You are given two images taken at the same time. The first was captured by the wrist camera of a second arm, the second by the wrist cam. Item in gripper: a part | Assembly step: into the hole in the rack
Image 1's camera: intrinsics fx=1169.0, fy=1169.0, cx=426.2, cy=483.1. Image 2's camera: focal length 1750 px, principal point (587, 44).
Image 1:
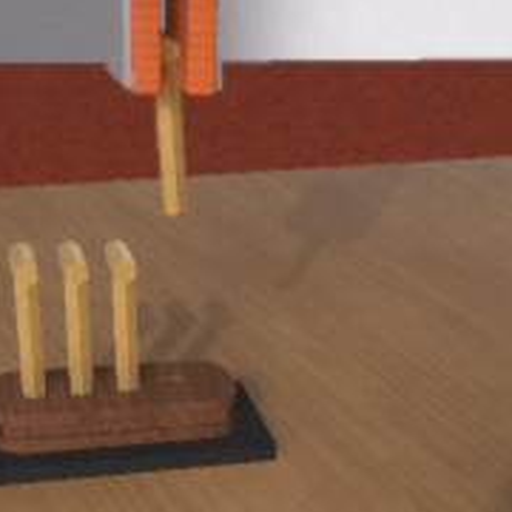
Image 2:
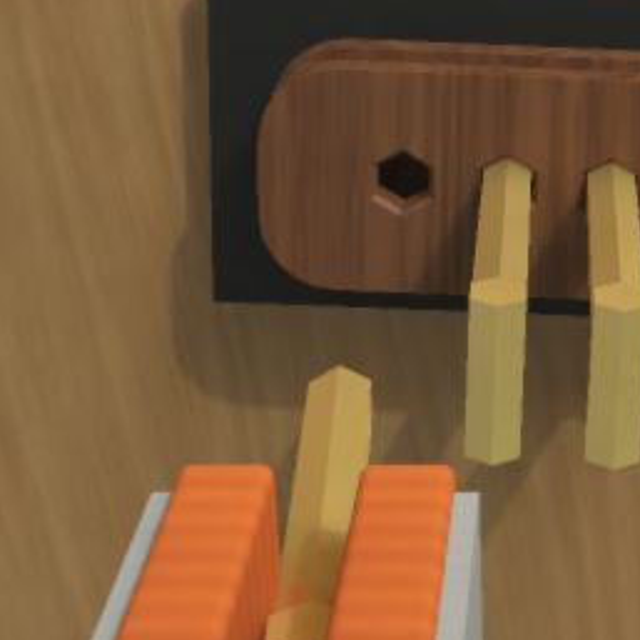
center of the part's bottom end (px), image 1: (175, 212)
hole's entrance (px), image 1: (172, 382)
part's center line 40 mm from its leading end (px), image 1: (163, 41)
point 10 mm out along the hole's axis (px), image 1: (171, 346)
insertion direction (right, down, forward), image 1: [-0.09, 0.87, 0.48]
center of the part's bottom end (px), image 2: (341, 395)
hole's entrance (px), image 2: (402, 183)
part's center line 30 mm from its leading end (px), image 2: (318, 592)
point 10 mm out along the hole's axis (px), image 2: (394, 220)
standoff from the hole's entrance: 45.0 mm
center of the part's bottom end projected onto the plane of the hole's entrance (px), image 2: (389, 187)
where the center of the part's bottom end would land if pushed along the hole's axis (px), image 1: (177, 380)
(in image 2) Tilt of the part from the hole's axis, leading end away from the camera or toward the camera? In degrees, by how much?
away, 4°
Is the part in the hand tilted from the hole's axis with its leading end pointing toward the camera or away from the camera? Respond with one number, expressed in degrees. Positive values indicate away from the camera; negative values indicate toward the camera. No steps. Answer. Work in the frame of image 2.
4
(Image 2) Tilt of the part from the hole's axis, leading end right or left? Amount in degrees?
left, 3°
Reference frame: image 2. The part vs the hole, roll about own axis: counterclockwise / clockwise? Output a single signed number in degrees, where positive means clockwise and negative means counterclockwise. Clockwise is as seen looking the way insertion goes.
-3
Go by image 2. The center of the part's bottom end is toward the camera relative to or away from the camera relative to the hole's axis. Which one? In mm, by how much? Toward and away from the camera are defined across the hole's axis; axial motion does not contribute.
away, 0.9 mm
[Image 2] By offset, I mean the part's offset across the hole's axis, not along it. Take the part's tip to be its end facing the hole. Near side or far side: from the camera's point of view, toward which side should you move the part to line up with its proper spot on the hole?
Near side
